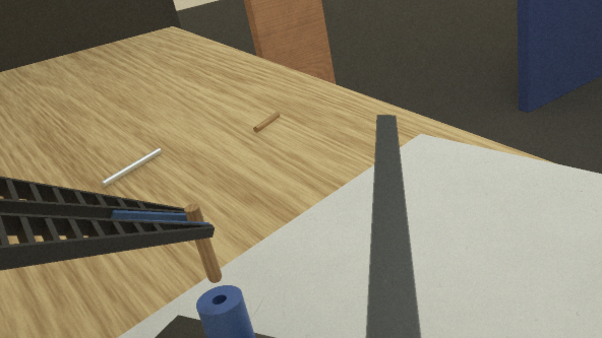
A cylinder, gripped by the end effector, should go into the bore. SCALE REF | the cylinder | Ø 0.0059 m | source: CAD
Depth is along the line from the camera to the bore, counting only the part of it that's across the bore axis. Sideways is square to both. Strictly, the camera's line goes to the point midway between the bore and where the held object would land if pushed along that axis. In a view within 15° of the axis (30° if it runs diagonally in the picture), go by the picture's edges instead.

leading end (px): x=216, y=281
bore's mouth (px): x=219, y=299
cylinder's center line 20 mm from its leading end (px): x=203, y=243
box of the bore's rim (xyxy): [211, 294, 226, 304]
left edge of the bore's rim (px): x=211, y=302
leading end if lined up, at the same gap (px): x=213, y=282
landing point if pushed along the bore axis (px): x=222, y=298

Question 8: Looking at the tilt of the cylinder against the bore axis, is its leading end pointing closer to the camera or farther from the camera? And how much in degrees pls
1 degree farther

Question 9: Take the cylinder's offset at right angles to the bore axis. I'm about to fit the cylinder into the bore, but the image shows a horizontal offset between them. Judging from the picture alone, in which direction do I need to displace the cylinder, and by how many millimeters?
Left, 1 mm.

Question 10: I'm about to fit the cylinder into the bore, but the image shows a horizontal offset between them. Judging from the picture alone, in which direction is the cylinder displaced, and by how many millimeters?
Right, 1 mm.
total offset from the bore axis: 1 mm
